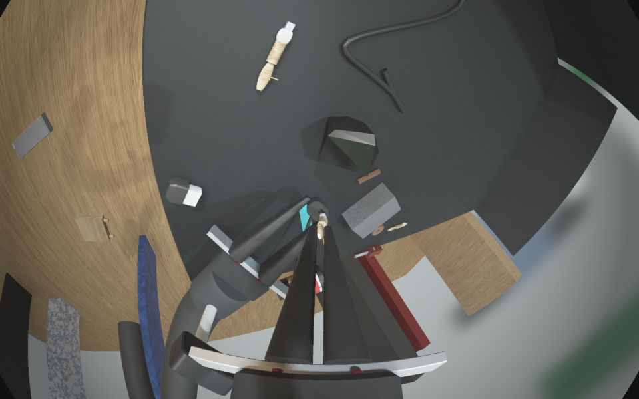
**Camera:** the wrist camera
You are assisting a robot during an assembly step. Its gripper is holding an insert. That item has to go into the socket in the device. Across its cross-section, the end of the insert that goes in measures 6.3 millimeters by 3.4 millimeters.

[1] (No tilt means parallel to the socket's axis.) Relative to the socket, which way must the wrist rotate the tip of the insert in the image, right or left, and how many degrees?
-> Left, 6 degrees
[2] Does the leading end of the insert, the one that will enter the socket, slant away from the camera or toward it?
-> away
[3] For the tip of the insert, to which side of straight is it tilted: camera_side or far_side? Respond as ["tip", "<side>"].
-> ["tip", "far_side"]
